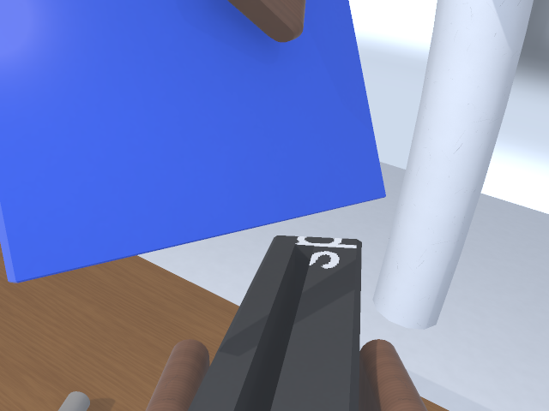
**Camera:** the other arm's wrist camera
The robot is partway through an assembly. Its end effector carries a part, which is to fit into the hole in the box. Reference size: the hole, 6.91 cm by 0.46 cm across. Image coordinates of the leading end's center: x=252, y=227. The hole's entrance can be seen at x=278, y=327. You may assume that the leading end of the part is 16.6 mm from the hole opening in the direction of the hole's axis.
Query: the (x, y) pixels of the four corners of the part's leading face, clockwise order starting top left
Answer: x=8, y=283, x=370, y=199, x=386, y=197, x=16, y=283
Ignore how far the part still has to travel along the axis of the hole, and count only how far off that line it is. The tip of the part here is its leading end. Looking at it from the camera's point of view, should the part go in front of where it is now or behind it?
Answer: front
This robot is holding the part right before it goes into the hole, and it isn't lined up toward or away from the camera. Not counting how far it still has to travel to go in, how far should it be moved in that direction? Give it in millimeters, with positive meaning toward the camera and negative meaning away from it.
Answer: +3.1 mm
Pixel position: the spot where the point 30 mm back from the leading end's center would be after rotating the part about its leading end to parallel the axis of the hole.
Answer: x=243, y=26
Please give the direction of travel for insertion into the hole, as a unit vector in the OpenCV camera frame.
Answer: [0.03, 0.95, 0.31]
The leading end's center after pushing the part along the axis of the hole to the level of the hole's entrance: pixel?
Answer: x=255, y=318
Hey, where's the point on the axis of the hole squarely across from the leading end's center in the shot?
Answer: x=276, y=234
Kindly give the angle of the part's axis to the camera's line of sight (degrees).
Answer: 87°
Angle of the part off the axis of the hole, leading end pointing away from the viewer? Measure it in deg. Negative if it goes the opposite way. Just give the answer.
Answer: -18
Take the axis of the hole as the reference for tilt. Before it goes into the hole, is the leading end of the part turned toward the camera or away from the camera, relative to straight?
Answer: toward
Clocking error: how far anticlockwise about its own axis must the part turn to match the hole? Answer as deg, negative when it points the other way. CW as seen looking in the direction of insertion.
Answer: +36
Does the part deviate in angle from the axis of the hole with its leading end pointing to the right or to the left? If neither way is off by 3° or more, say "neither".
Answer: Right
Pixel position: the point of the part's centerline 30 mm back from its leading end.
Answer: x=216, y=43
